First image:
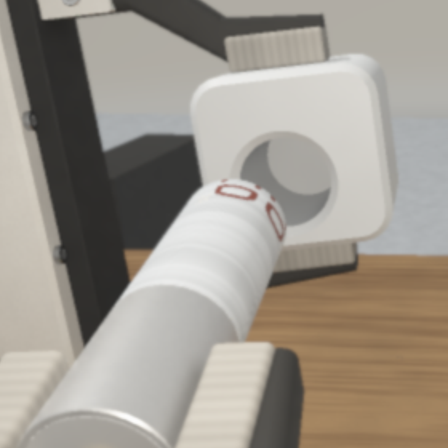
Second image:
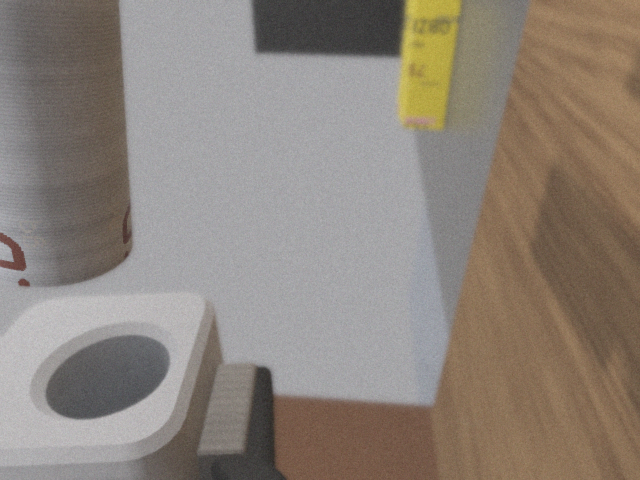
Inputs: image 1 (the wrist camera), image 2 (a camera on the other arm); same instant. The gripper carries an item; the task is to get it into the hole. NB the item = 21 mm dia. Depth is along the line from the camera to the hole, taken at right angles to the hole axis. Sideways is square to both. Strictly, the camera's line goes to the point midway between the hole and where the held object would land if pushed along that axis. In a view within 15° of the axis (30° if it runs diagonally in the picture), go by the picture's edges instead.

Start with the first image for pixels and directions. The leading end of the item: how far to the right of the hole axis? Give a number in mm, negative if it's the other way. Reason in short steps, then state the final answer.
Tip at (236, 224), hole at (283, 184)
Gap along the axis ≈ 27.9 mm
Pushed straight in, it lands at (264, 192)
Its miss has a component of 19.9 px left
Scale that way ≈ 4.13 px/mm
Offset = 19.9 / 4.13 = 4.8 mm
Final answer: -4.8
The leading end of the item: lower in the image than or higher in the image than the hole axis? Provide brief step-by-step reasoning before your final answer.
Tip at (236, 224), hole at (283, 184)
Gap along the axis ≈ 27.9 mm
Pushed straight in, it lands at (264, 192)
Its miss has a component of 8.4 px toward the bottom of the picture
Scale that way ≈ 4.01 px/mm
Offset = 8.4 / 4.01 = 2.1 mm
Final answer: Lower
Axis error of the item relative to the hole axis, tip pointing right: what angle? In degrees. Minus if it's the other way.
1
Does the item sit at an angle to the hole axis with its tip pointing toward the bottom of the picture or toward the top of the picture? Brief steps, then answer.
Tip at (236, 224)
50 mm back along its center line: (154, 376)
If it were straight, that would be at (151, 320)
The difference has a component of 58.3 px toward the bottom of the picture
At about 6.38 px/mm, that's 58.3 / 6.38 = 9.1 mm
Its tail end leans asin(9.1 / 50) = 10° that way, so its tip points toward the top of the picture
Final answer: Up
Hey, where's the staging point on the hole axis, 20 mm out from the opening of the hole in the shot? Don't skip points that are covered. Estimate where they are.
(267, 205)
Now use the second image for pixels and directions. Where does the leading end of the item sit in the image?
(59, 248)
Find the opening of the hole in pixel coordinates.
(107, 364)
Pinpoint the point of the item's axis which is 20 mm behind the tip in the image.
(40, 119)
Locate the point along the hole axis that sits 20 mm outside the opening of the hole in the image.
(78, 275)
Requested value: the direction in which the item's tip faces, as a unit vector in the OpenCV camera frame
[-0.14, 0.85, 0.50]
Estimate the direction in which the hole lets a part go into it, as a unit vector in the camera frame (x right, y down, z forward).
[0.04, 0.88, 0.48]
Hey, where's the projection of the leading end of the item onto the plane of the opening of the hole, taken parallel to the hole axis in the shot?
(105, 384)
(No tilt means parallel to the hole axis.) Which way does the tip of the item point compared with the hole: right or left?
Left
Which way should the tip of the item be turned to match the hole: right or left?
Right
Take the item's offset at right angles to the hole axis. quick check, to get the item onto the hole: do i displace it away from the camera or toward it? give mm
away from the camera, 5.1 mm
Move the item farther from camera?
Yes
